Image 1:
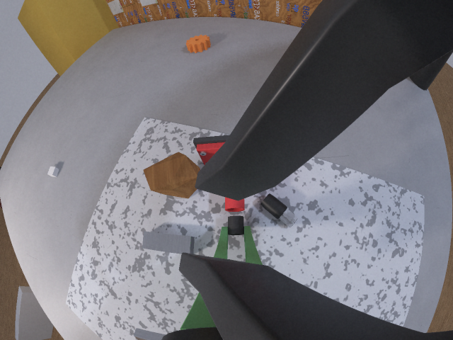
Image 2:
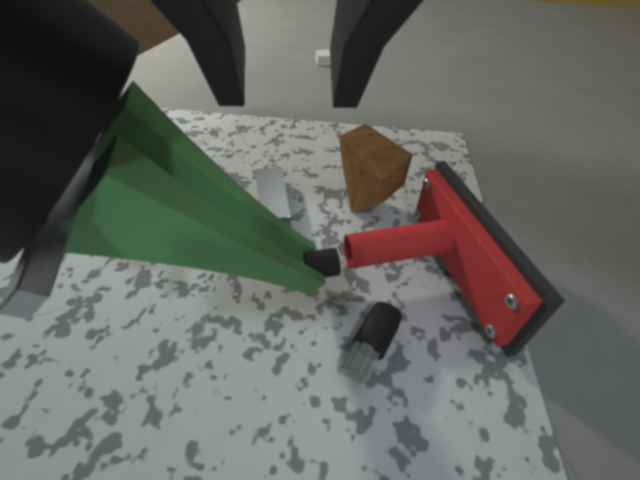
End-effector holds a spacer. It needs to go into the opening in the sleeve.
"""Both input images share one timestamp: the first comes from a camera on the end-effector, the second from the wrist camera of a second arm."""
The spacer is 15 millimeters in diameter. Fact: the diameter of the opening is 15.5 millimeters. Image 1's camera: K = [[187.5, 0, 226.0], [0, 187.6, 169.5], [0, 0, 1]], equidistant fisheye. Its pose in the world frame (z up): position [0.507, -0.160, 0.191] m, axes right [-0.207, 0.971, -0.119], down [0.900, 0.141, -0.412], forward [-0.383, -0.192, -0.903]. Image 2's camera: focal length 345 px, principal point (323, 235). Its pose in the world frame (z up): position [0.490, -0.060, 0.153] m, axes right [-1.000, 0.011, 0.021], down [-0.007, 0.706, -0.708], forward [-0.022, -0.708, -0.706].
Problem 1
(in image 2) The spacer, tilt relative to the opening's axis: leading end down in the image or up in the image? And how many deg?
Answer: 0°
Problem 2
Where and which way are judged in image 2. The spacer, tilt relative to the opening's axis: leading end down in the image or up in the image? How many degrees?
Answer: 0°
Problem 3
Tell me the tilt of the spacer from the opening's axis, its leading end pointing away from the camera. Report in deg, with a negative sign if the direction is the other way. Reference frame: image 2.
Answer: 0
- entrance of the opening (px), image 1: (234, 209)
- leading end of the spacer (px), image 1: (235, 217)
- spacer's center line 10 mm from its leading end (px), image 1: (235, 227)
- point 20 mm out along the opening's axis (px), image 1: (235, 231)
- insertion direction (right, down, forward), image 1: [-0.01, -0.91, 0.42]
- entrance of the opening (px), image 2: (348, 251)
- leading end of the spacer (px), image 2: (337, 261)
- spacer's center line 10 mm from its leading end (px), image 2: (318, 264)
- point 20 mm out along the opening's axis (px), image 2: (310, 257)
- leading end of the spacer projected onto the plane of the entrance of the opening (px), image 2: (347, 259)
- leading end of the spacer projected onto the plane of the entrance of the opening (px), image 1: (235, 211)
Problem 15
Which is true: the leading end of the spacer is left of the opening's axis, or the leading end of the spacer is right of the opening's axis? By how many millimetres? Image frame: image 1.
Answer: 0.7 mm right
